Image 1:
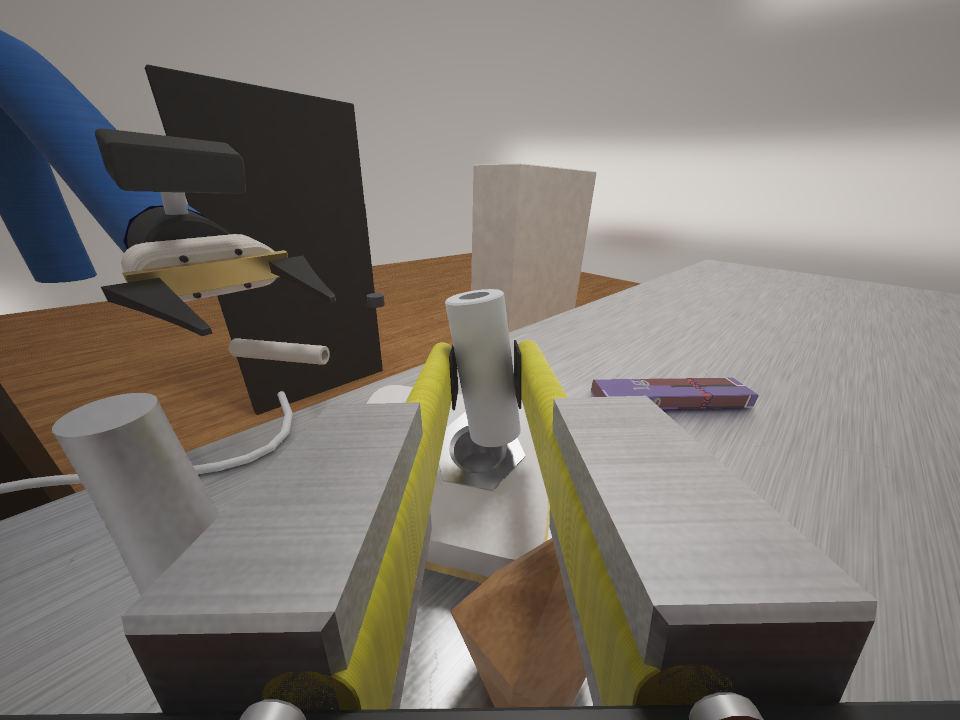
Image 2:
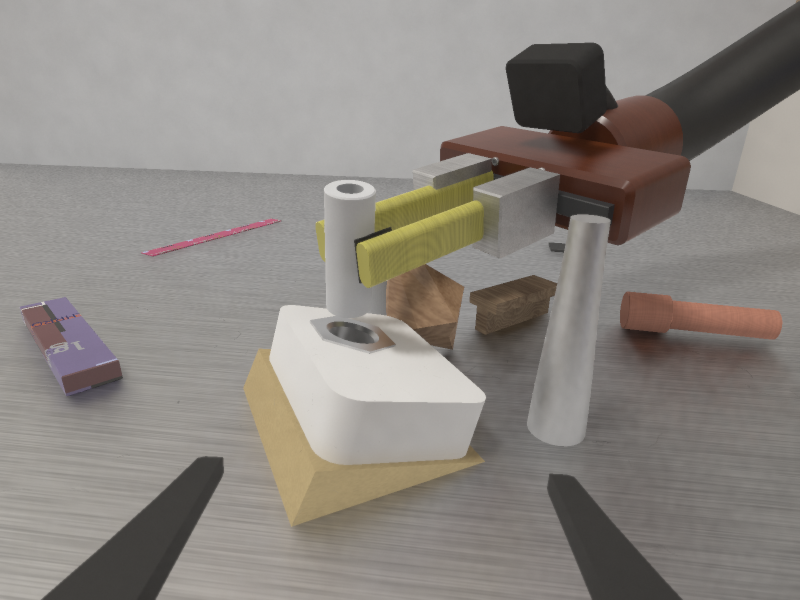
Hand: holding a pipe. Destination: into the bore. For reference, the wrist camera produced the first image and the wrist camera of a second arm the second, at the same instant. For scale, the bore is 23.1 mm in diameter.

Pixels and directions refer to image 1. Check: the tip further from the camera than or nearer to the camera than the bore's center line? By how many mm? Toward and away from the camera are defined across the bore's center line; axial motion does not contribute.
0 mm
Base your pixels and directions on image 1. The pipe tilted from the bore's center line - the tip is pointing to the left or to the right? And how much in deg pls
Right, 6°
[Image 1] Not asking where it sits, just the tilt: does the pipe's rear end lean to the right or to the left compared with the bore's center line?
Left
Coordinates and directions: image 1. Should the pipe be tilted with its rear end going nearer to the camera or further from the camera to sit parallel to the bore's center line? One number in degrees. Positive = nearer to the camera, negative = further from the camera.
21
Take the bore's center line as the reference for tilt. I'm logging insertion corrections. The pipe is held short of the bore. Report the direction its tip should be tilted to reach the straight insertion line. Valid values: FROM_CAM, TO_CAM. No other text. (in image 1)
FROM_CAM
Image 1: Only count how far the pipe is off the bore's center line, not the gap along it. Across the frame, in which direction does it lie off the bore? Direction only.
right
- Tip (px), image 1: [495, 431]
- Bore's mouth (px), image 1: [477, 446]
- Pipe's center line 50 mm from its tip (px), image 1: [478, 325]
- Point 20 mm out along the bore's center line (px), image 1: [476, 420]
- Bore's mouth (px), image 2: [352, 332]
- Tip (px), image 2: [348, 305]
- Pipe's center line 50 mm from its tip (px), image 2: [349, 213]
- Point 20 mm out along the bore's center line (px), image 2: [362, 294]
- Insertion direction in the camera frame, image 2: [-0.27, 0.93, 0.25]
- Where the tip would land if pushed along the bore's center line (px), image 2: [343, 325]
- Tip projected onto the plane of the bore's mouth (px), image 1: [495, 445]
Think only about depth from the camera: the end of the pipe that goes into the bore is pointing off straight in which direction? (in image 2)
Away from the camera
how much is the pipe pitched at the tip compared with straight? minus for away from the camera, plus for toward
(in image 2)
-18°
